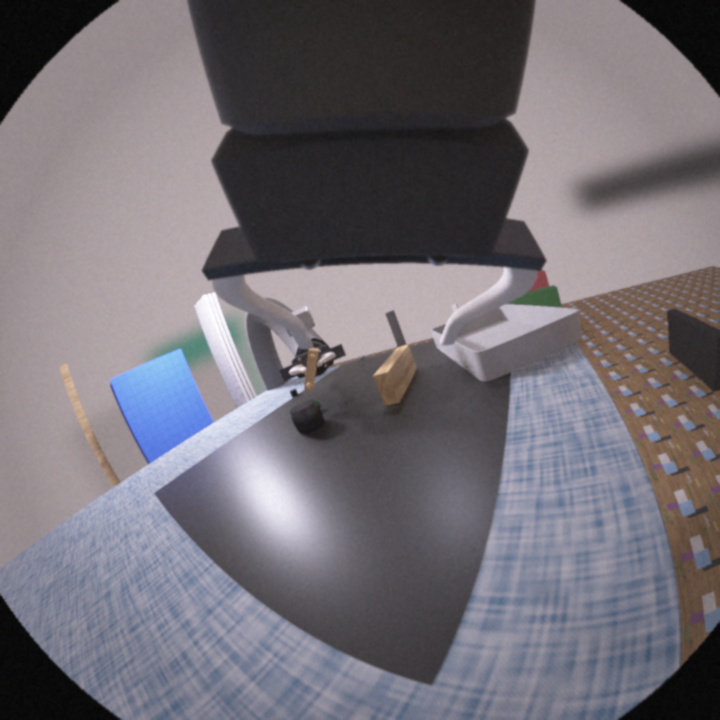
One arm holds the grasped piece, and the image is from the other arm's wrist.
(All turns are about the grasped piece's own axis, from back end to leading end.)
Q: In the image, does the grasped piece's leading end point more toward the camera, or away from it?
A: Toward
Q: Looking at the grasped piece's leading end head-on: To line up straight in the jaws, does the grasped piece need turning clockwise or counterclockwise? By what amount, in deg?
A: Counterclockwise, 30°
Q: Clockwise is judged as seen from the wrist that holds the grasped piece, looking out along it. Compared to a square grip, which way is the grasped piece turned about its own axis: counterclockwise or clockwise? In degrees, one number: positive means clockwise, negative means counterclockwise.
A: -30
